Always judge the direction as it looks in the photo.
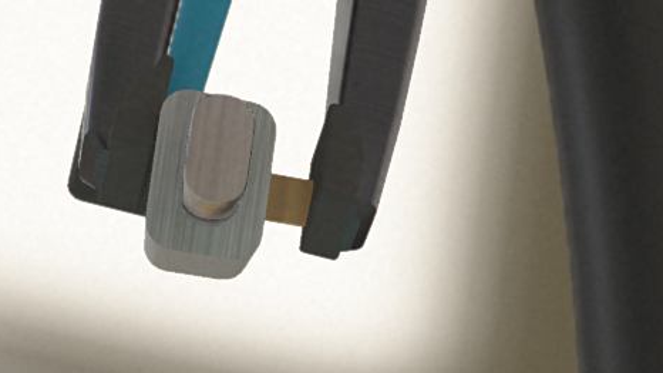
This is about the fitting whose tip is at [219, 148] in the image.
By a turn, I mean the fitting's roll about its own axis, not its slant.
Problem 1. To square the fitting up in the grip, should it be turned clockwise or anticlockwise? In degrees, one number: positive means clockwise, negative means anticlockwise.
5
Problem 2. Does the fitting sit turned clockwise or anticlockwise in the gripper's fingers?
Anticlockwise
